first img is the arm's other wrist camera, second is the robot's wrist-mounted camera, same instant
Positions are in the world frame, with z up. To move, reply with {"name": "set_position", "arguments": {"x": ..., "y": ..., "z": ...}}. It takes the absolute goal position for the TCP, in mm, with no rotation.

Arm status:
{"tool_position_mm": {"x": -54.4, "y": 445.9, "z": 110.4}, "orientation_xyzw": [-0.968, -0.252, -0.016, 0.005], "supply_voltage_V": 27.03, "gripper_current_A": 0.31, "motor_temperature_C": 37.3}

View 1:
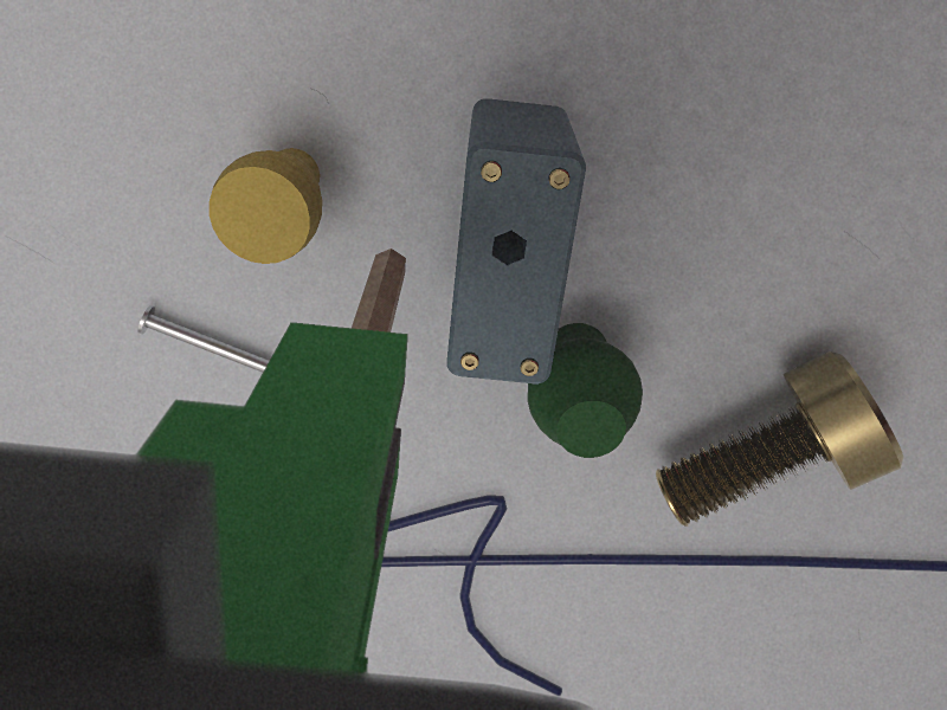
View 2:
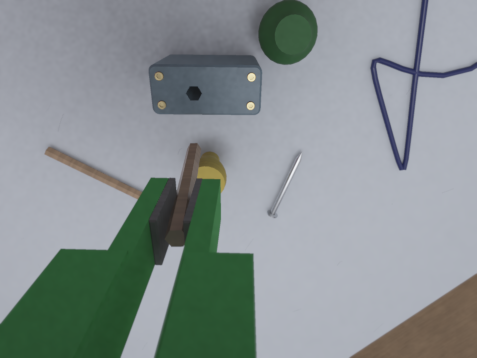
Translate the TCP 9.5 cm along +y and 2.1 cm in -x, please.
{"name": "set_position", "arguments": {"x": -75.4, "y": 540.9, "z": 110.4}}

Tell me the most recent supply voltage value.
27.03 V
